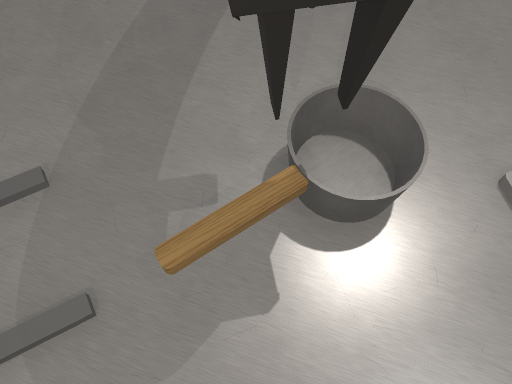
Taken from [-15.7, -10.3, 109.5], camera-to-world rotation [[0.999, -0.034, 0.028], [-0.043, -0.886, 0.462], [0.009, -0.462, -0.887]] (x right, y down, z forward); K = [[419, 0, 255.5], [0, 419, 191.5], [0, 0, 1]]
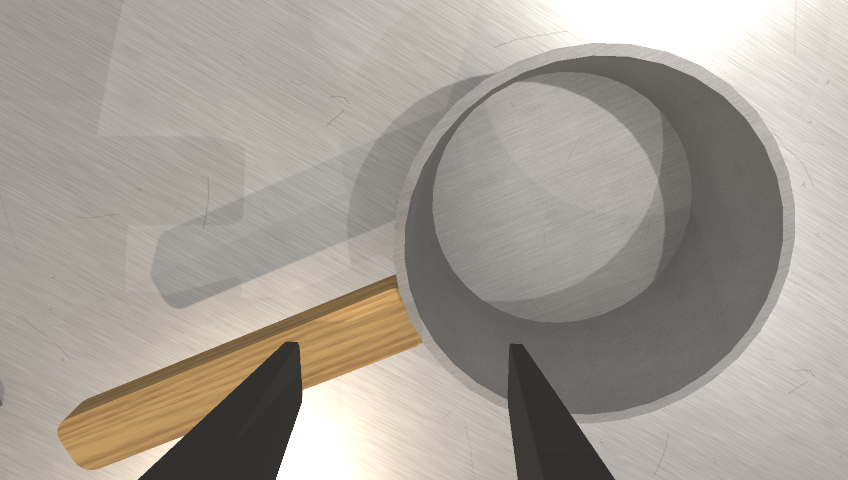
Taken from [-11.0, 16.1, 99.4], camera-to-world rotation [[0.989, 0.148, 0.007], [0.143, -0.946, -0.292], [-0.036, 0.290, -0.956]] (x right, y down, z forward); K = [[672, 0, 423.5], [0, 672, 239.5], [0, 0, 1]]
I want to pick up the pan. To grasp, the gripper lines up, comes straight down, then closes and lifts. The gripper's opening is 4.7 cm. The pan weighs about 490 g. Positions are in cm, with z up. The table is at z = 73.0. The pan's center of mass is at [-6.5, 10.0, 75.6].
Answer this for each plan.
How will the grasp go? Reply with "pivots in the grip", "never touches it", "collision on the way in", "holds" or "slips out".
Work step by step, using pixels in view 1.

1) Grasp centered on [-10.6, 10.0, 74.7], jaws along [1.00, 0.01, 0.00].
Open fingertips: [272, 171] and [320, 169]
Their height above the table: 1.7 cm
Way in: clear.
The fingers overlap it by 4.6 cm from their tips.
Width at the pads: 0.9 cm
Once gripped, the pads press on it about 10° from head-on.
Weight: about 490 g
Center of mass: [340, 164], 4.8 cm horizontally from the middle of where it's gripped
The pads can hold that.
Answer: holds
